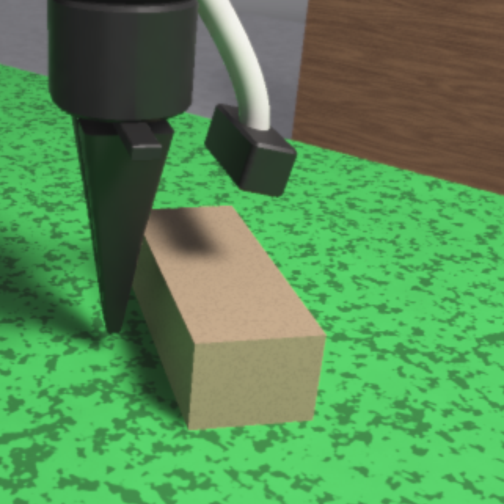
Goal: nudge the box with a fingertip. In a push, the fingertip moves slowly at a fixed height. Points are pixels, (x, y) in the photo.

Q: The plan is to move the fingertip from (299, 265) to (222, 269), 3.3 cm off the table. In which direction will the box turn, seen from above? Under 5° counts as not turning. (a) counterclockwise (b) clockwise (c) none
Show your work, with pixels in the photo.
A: In the photo, it goes mostly left.
The center of mass is at (212, 303). Projected to the push's height, it's at (214, 283).
The push's line passes above the center of mass.
Pushing left, above the center of mass, turns it counterclockwise.
Answer: a
